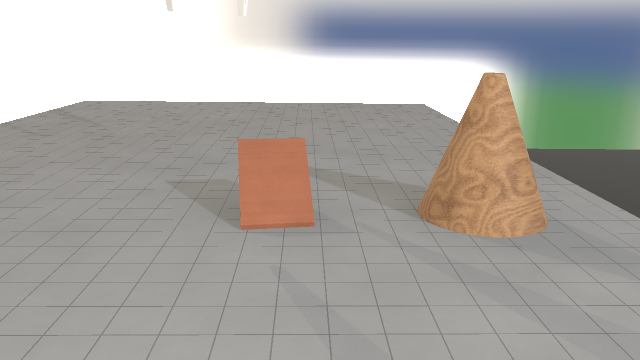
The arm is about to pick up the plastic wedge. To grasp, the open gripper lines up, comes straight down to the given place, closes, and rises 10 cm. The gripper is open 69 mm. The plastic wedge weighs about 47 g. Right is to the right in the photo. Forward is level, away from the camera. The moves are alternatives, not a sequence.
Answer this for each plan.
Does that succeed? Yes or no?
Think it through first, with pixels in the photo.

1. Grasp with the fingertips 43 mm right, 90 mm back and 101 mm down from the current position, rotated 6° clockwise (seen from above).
Open fingertips: (210, 177) and (290, 159)
Their height above the table: 27 mm
Way in: clear.
The fingers overlap it by 19 mm from their tips.
They only catch its edge, so the first finger pushes it aside.
Answer: No

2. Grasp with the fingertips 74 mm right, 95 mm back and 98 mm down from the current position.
Open fingertips: (264, 177) and (329, 157)
Their height above the table: 30 mm
Way in: clear.
The fingers overlap it by 12 mm from their tips.
They meet a corner or a slope.
That's too steep for friction to hold.
Answer: No
